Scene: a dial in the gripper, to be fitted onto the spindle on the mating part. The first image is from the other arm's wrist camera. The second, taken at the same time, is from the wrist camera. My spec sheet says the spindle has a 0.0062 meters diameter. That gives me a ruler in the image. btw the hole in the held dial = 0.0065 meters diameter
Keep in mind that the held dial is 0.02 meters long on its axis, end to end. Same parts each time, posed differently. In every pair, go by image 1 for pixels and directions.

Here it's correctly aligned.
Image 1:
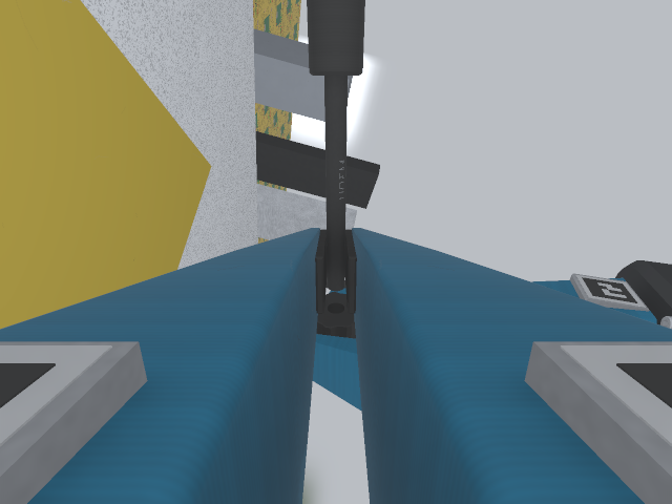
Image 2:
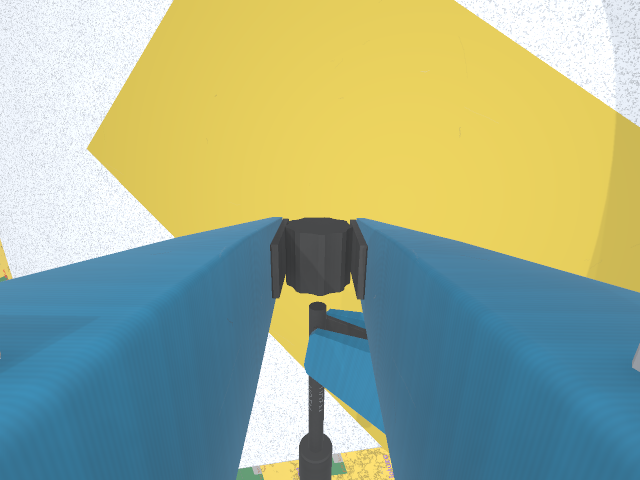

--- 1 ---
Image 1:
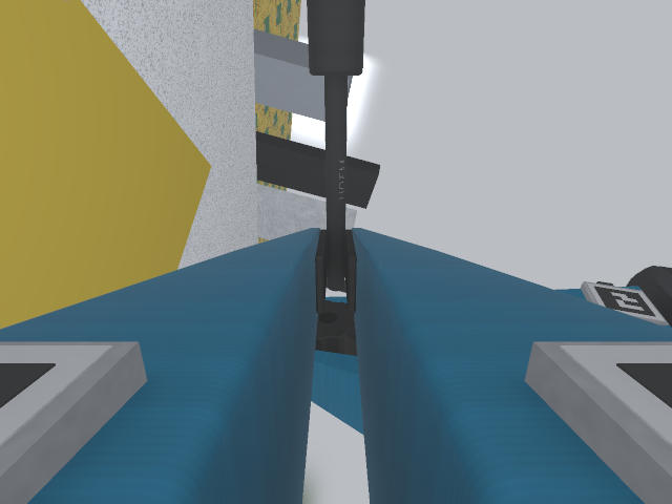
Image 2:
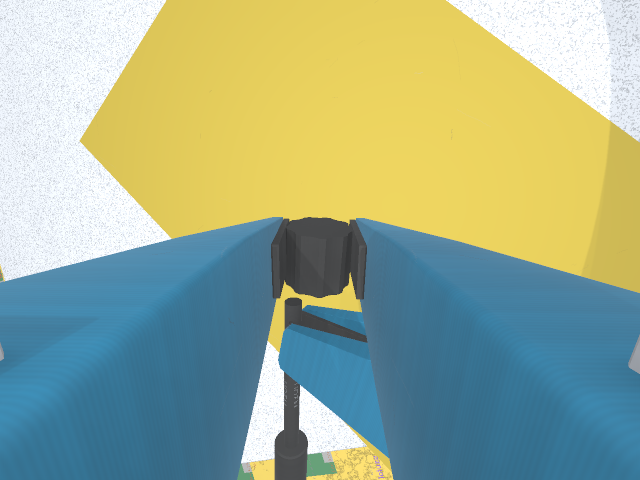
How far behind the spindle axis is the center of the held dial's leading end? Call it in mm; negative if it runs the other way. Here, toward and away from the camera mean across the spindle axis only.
-7
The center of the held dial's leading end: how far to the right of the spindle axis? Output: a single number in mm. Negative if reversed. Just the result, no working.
-3
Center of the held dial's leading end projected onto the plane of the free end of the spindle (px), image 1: (327, 298)
